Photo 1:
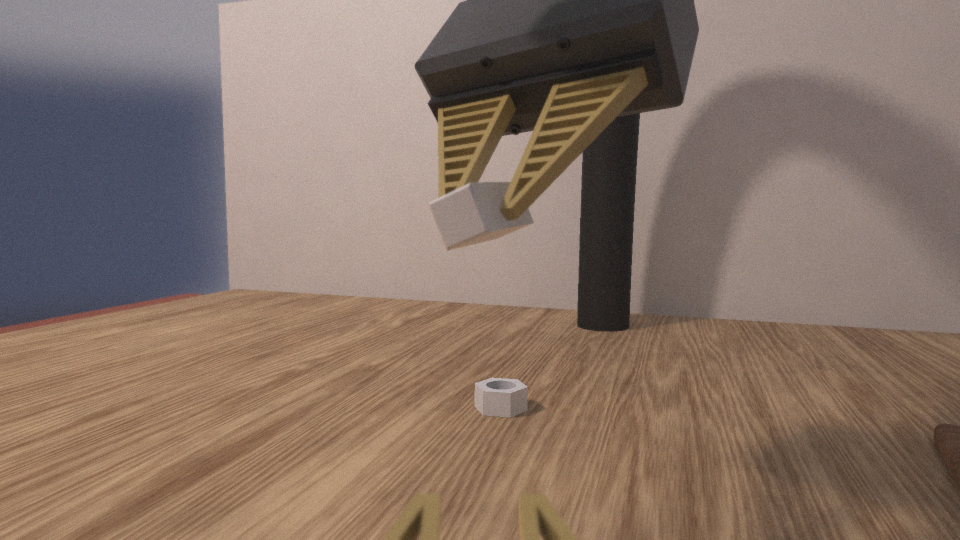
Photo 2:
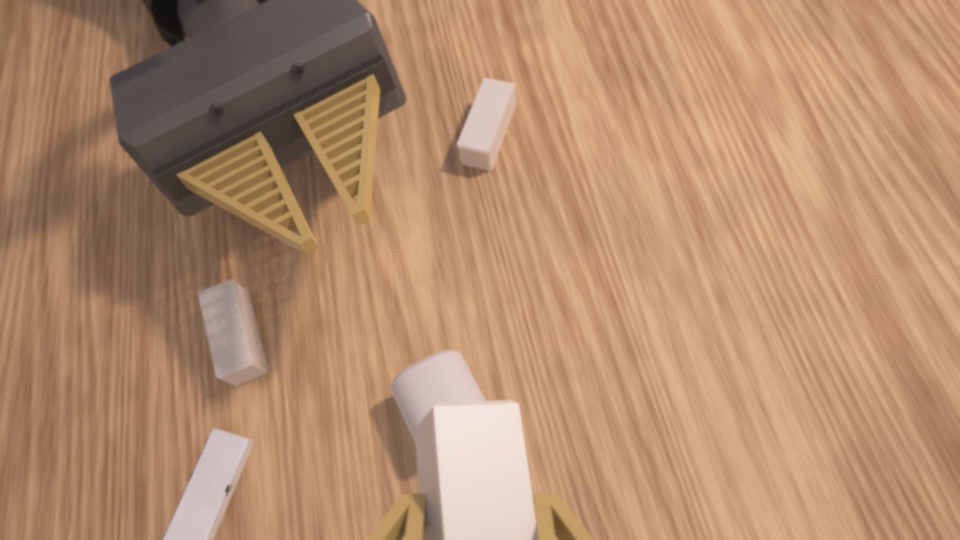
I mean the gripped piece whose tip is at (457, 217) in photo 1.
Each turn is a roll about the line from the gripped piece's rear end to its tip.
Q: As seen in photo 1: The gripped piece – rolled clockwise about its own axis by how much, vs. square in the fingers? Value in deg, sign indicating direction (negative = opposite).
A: -17
